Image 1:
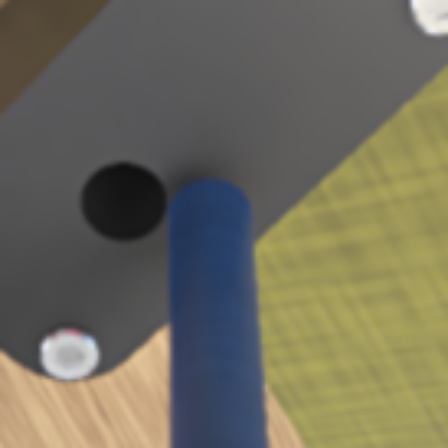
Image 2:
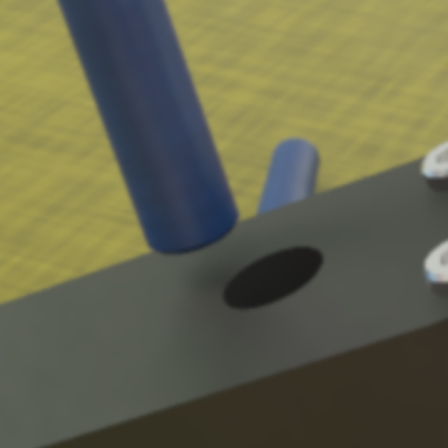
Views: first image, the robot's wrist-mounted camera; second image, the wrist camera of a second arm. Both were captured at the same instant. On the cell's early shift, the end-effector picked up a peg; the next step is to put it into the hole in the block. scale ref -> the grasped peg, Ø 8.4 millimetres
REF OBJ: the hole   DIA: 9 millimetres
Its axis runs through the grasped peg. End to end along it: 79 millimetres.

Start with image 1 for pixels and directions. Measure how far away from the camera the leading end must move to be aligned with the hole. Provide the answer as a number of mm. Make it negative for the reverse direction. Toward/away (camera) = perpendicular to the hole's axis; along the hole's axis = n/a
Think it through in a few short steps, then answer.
Image 1: leading end at [210, 211], hole at [123, 202]
Image 2: leading end at [196, 236], hole at [272, 277]
Let g be the gap along the axis, d the offset away from image 1's camera, and s the offset to the right in image 1
s ≈ 8.8 mm
In image 1 it looks 0.4 mm out along the axis: 0.42 g + 0.91 d - 0.06 s = 0.4
In image 2 it looks 6.0 mm out along the axis: 0.9 g + 0.2 d + 0.38 s = 6.0
Solving: g = 3.0 mm, d = -0.4 mm
So: 0.4
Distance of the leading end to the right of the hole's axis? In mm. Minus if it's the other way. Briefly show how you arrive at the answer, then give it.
Leading end at [210, 211], hole at [123, 202]
Gap along the axis ≈ 3.0 mm
Pushed straight in, it lands at [209, 198]
Its miss has a component of 85.7 px to the right
Scale that way ≈ 9.76 px/mm
Offset = 85.7 / 9.76 = 8.8 mm
So: 8.8
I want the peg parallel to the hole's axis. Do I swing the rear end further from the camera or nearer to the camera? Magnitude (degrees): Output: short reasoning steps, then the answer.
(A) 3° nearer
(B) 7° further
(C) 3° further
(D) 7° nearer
Leading end at [210, 211]
30 mm back along its center line: [216, 396]
If it were straight, that would be at [217, 360]
The difference has a component of 37.1 px further from the camera
At about 10.16 px/mm, that's 37.1 / 10.16 = 3.7 mm
Its rear end leans asin(3.7 / 30) = 7° that way, so its leading end points nearer to the camera
So: D
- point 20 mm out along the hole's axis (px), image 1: [118, 293]
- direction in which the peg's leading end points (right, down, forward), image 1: [0.03, -0.57, 0.82]
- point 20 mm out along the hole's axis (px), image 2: [171, 68]
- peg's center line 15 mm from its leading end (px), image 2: [138, 77]
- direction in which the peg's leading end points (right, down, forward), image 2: [0.33, 0.90, 0.27]
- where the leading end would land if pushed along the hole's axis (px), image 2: [210, 265]
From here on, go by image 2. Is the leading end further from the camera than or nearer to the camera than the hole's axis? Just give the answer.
further
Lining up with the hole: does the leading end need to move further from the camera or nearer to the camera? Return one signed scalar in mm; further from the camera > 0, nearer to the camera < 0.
-7.7
